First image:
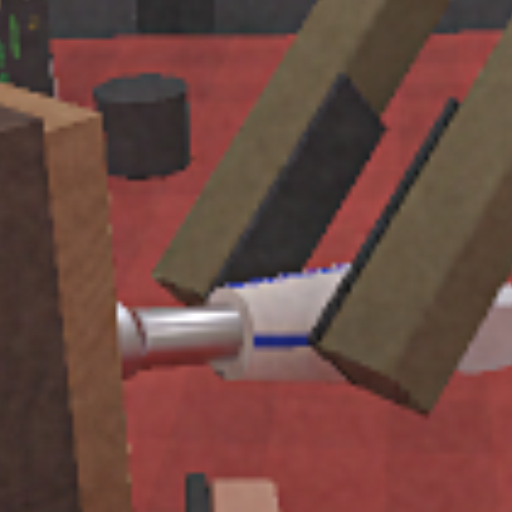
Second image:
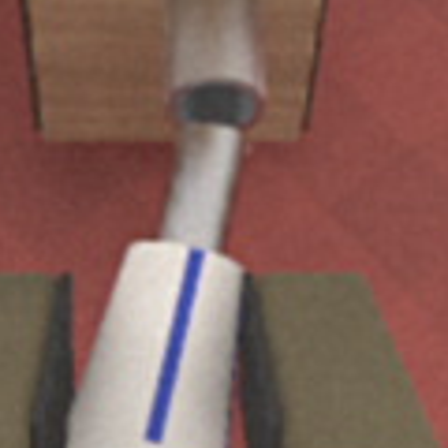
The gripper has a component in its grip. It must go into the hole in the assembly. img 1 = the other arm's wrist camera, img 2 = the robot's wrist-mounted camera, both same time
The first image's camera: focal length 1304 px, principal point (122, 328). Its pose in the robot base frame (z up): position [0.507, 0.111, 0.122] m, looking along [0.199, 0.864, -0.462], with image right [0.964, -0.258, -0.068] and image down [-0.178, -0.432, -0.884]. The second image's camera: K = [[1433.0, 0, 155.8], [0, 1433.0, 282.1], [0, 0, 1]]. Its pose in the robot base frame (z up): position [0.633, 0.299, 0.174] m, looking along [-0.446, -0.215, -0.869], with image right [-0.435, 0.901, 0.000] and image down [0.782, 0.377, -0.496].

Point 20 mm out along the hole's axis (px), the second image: (218, 258)
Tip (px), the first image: (131, 340)
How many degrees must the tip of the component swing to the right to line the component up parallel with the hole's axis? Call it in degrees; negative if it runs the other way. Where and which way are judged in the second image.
-13.3
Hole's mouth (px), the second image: (214, 108)
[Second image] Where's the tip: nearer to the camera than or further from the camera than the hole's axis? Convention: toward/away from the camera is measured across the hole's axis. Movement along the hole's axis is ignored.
Further
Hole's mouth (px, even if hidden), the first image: (114, 337)
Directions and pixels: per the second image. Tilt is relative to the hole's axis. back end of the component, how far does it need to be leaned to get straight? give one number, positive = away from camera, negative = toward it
-13.0°
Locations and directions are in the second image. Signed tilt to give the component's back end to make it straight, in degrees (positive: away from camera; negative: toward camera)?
-13.0°
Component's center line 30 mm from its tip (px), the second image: (158, 387)
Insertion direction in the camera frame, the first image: [-0.76, 0.35, -0.55]
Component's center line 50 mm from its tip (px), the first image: (413, 319)
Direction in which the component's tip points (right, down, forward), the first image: [-0.87, 0.06, -0.48]
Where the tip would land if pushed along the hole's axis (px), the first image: (115, 348)
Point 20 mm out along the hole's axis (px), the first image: (220, 288)
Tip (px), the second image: (215, 137)
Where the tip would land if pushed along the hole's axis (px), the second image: (214, 116)
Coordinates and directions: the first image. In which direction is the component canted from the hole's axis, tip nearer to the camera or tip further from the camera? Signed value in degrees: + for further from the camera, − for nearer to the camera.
+3.1
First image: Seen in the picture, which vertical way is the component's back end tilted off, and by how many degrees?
Down, 18.2°
